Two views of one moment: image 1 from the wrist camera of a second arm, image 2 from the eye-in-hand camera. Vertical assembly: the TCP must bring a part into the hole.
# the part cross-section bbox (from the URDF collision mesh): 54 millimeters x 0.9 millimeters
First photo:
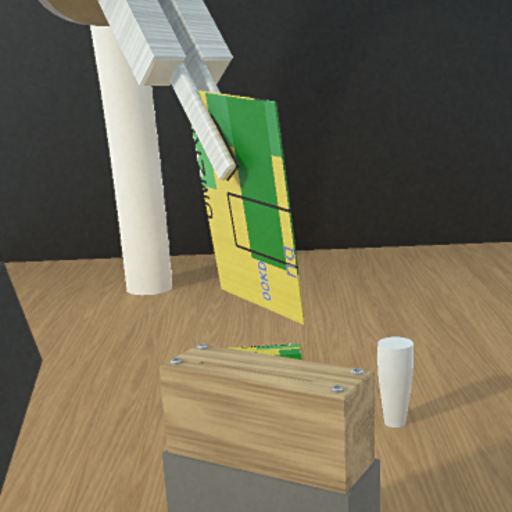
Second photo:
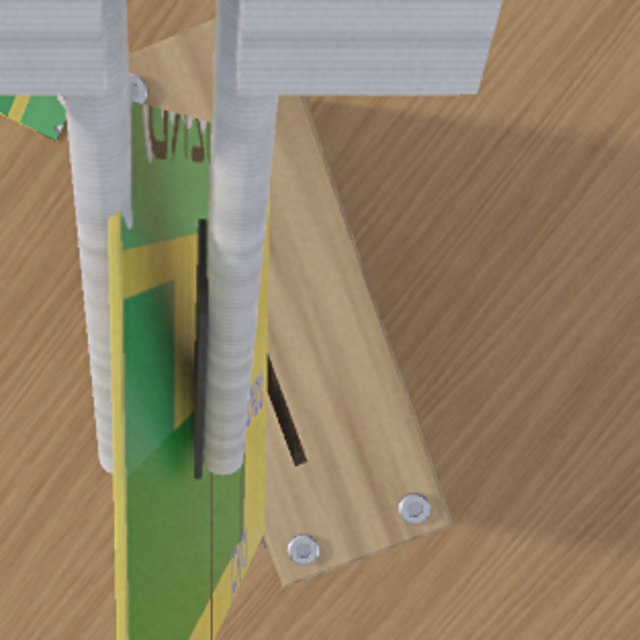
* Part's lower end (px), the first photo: (261, 305)
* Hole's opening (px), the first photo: (254, 371)
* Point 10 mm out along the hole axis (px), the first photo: (253, 349)
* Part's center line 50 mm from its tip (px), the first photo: (242, 190)
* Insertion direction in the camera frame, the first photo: [0.02, 0.95, 0.31]
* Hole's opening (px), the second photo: (242, 306)
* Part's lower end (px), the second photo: (264, 343)
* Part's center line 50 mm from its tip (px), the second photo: (202, 404)
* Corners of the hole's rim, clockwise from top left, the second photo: (174, 142), (187, 136), (308, 461), (294, 466)
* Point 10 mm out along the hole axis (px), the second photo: (244, 307)
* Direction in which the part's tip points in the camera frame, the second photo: [0.19, -0.28, 0.94]
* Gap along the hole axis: 29.9 mm
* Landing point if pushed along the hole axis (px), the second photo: (255, 333)
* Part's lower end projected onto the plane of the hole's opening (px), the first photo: (264, 372)
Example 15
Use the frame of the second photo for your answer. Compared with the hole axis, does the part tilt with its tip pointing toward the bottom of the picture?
No
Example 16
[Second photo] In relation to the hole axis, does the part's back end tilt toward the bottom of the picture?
Yes
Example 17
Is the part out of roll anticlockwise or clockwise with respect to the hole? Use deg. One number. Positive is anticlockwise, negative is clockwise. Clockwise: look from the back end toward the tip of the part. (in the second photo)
-21
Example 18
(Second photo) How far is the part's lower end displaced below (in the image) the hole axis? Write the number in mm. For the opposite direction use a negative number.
+4.4
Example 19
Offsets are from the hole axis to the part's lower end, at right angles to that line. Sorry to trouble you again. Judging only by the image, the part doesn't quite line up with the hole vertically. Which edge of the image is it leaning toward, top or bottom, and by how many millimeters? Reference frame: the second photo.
Bottom, 4.4 mm
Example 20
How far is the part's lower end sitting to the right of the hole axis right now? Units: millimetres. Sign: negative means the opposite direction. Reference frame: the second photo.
+2.1
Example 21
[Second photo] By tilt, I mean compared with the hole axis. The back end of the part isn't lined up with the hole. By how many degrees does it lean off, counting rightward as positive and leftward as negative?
-10°
